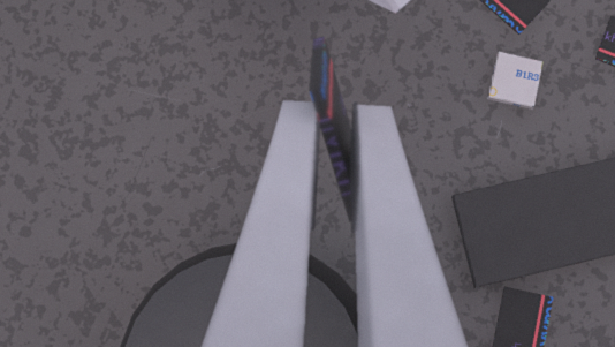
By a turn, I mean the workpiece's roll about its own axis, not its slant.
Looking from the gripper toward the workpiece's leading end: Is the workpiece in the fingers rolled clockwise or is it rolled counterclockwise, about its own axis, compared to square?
counterclockwise

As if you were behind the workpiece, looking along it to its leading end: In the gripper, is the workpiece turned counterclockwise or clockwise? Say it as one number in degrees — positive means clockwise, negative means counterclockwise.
-19
